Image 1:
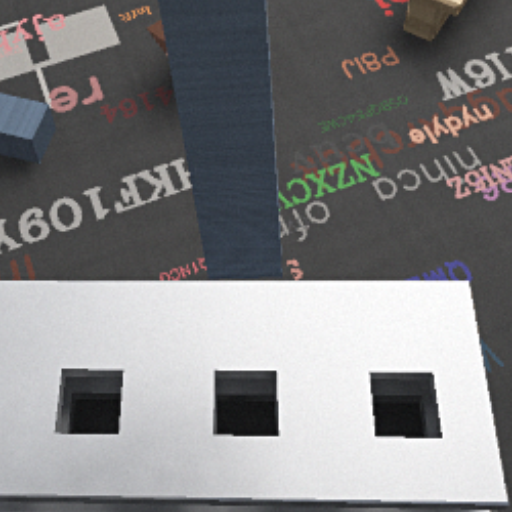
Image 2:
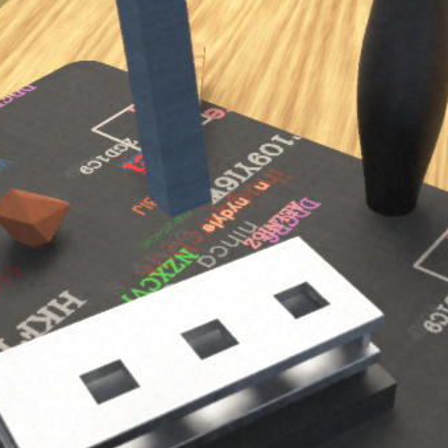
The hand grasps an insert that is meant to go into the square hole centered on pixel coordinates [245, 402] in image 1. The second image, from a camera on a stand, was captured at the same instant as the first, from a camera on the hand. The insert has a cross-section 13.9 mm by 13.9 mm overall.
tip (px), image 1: (244, 246)
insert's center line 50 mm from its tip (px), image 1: (224, 72)
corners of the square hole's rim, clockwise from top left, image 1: (213, 370), (276, 370), (279, 436), (213, 435)
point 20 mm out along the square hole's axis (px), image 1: (245, 370)
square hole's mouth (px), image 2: (209, 338)
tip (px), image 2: (180, 199)
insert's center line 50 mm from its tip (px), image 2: (157, 44)
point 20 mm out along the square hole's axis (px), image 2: (208, 289)
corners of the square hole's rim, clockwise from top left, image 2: (178, 333), (217, 317), (241, 343), (201, 360)
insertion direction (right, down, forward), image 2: [0.01, 0.81, 0.58]
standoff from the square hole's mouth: 44 mm
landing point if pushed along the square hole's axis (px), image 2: (185, 310)
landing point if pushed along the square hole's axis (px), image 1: (245, 333)
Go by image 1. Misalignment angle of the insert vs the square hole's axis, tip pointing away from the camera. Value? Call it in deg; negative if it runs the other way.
-4.3
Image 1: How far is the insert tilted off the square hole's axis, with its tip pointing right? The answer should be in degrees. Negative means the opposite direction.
3.4
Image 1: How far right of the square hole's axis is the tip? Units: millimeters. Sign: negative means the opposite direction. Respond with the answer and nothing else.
0
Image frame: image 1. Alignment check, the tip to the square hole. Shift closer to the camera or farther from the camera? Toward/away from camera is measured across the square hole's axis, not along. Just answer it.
closer
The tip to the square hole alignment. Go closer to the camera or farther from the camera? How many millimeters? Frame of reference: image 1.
closer, 16 mm
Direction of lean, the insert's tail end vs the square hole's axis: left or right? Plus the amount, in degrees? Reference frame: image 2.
left, 5.0°
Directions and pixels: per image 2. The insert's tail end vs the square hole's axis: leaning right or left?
left
